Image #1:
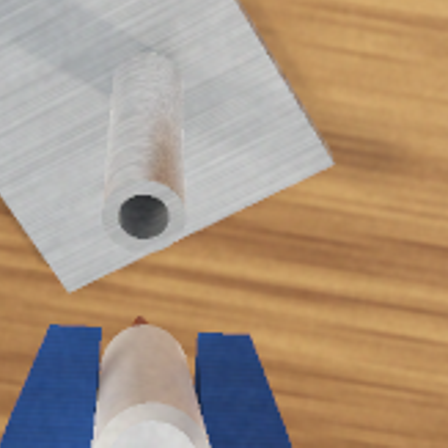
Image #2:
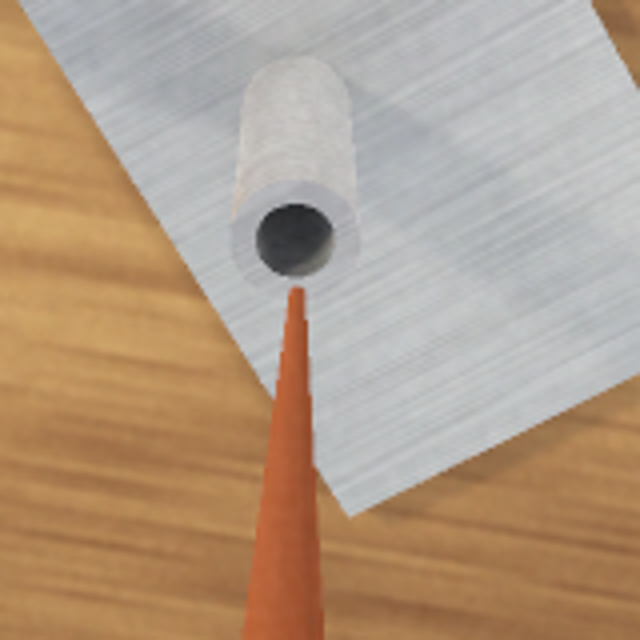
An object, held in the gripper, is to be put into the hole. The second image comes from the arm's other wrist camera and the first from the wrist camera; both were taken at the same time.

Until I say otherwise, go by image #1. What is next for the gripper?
Tilt the object's tail end 32 deg to the far side, pivoting on its tip. Shift the object 3.3 mm to the near side. Then push it straight in.
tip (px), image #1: (139, 321)
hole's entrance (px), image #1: (143, 217)
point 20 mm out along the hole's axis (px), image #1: (140, 314)
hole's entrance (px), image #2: (295, 241)
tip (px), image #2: (297, 290)
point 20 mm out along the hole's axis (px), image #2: (294, 340)
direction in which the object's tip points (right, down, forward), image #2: [0.04, -0.74, 0.67]
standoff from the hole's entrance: 17.5 mm
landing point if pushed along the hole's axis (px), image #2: (297, 208)
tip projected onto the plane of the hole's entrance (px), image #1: (142, 236)
